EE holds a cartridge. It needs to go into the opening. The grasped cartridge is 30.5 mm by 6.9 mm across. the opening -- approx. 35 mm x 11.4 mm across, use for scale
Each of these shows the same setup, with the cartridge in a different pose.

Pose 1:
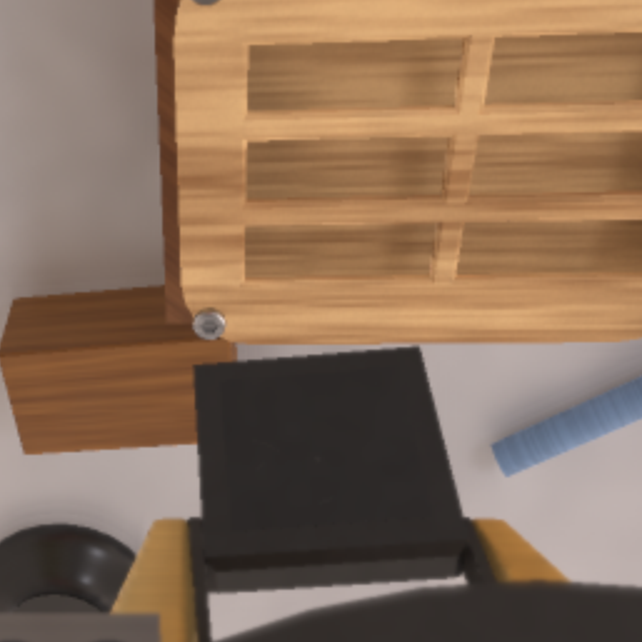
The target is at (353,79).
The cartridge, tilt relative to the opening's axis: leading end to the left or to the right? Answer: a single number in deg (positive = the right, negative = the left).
-3

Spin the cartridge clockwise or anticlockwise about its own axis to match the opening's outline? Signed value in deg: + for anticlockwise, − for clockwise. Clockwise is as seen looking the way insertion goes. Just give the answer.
-3

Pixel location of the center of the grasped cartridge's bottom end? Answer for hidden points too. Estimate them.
(303,368)

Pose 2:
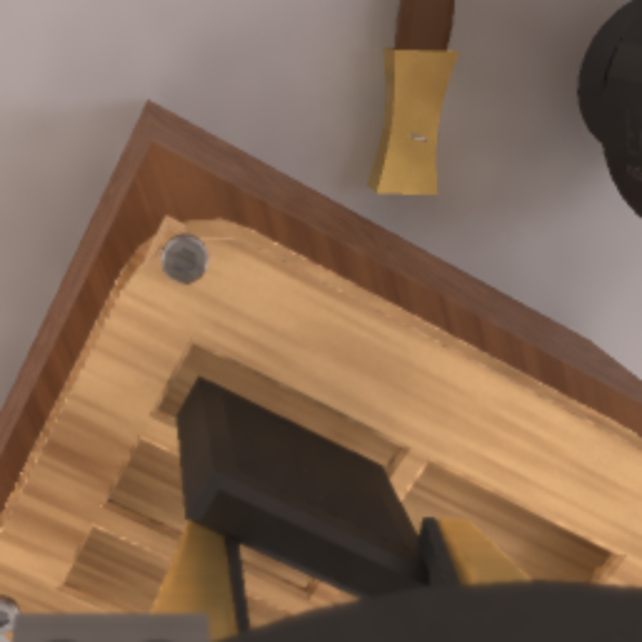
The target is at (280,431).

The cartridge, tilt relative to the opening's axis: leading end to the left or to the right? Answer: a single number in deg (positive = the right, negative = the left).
0

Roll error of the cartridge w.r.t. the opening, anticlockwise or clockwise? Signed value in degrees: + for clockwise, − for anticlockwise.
0

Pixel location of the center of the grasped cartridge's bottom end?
(279,437)

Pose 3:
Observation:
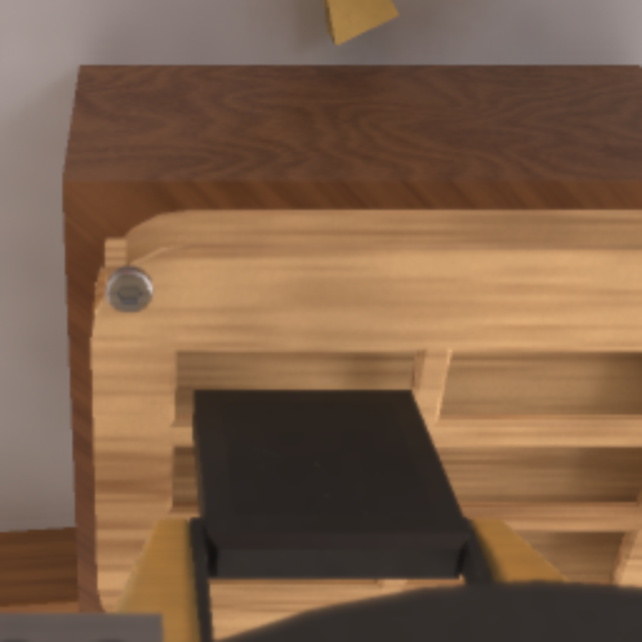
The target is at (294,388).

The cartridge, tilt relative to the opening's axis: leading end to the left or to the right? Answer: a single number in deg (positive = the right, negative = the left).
0

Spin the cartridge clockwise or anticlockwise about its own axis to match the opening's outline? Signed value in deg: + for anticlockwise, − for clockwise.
0

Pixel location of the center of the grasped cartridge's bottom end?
(299,406)

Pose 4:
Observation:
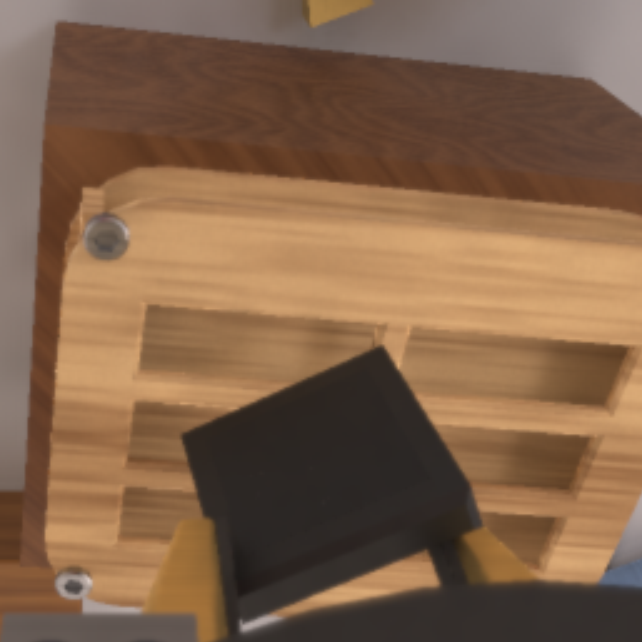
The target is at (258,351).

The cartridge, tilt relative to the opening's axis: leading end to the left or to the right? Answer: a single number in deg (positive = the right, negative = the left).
-5

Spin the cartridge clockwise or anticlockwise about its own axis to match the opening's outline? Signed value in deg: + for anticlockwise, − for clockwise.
-30

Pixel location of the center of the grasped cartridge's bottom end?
(285,404)

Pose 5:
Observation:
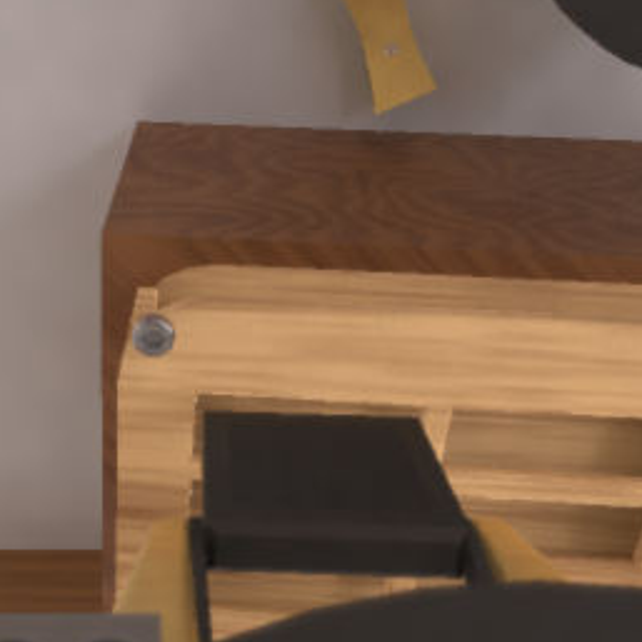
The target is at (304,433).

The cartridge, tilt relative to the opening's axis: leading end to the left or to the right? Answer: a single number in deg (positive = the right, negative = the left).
-3

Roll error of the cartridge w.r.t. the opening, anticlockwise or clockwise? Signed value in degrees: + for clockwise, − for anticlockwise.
-1

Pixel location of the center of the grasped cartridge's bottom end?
(307,432)

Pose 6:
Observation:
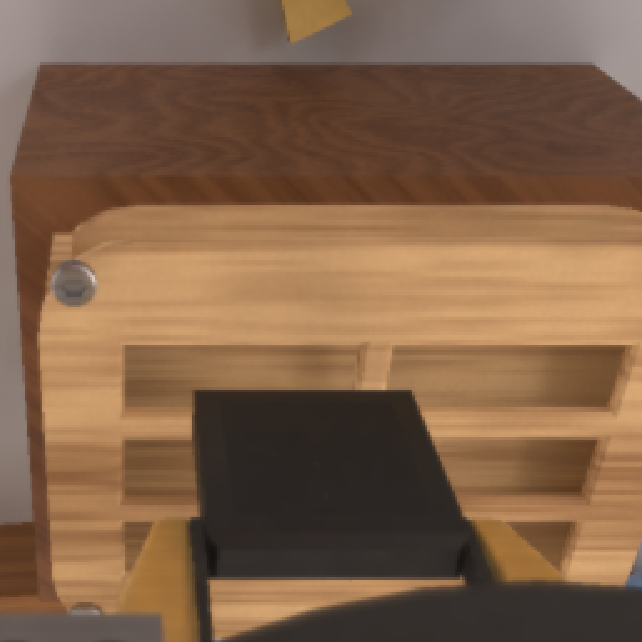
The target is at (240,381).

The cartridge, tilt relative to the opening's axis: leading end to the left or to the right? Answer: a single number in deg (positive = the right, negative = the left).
0

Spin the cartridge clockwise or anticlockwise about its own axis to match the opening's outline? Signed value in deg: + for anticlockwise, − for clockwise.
0

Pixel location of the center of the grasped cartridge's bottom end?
(299,406)

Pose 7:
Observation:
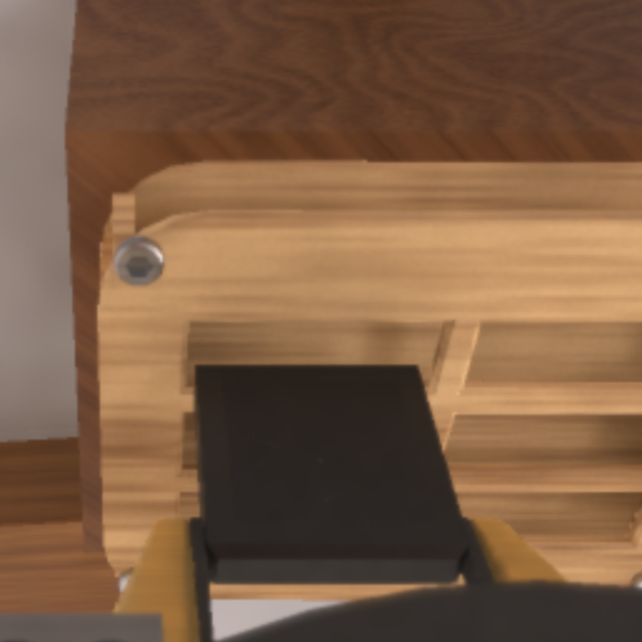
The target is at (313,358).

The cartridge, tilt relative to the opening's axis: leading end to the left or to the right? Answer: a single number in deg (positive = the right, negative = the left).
0

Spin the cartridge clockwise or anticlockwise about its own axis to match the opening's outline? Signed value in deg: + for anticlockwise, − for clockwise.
0

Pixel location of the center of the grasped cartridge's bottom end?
(302,378)
